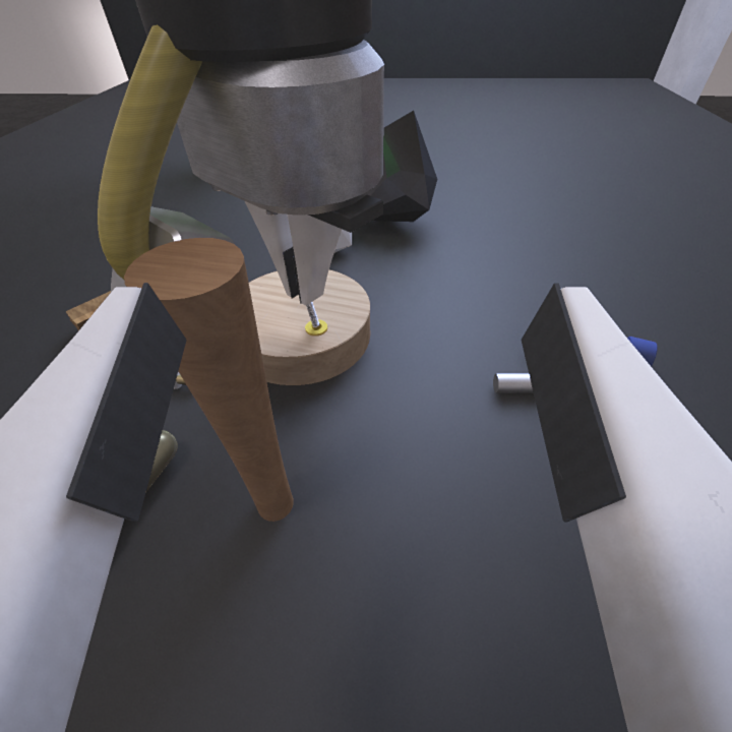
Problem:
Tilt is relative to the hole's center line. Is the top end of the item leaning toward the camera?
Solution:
Yes
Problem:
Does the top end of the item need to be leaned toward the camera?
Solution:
No
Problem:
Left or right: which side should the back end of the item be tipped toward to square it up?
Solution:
Right
